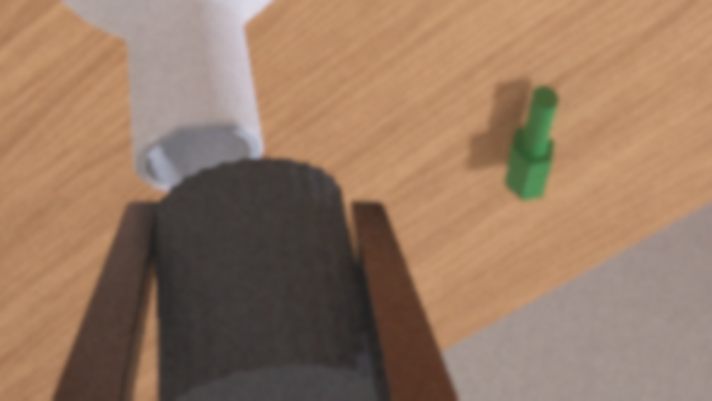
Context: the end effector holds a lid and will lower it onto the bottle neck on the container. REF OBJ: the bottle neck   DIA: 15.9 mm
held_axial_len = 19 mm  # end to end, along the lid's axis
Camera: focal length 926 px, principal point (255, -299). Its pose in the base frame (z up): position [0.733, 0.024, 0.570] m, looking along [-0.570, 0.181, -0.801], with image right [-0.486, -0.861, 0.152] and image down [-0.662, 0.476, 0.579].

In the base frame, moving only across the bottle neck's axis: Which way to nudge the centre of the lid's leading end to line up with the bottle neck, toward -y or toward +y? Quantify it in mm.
5.8 mm +y
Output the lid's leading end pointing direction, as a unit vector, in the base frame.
[-0.04, -0.03, -1.00]
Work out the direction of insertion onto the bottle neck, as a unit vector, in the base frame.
[0.00, 0.00, -1.00]
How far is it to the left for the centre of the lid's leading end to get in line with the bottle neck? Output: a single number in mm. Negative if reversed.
+5.2
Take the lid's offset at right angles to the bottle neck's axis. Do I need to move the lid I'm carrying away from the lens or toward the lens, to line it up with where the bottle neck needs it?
I need to move it away from the lens.
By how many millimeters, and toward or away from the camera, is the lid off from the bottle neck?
2.5 mm toward the camera.
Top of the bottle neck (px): (198, 159)
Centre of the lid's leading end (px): (249, 208)
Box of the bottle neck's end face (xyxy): [133, 122, 262, 192]
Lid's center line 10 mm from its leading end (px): (259, 305)
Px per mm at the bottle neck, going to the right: 8.3
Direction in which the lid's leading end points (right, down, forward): [-0.10, -0.56, 0.82]
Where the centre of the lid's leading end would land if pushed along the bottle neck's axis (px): (239, 141)
